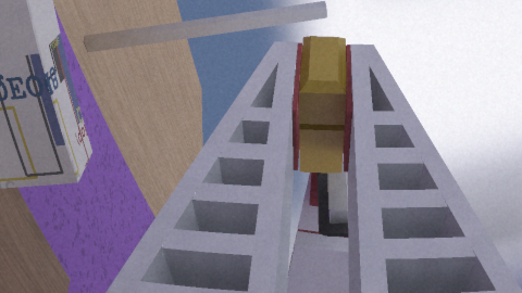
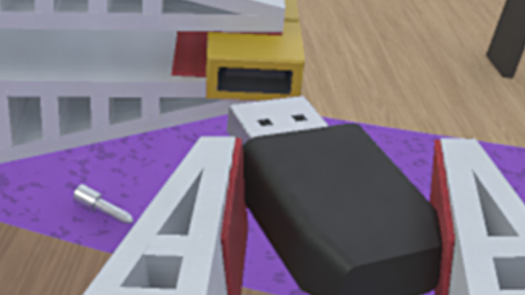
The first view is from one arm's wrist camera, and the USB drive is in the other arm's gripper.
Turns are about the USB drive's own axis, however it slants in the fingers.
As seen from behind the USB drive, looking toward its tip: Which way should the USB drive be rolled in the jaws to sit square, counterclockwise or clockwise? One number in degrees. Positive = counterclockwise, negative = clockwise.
9
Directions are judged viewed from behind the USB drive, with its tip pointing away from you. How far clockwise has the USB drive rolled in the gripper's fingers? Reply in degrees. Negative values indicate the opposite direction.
9
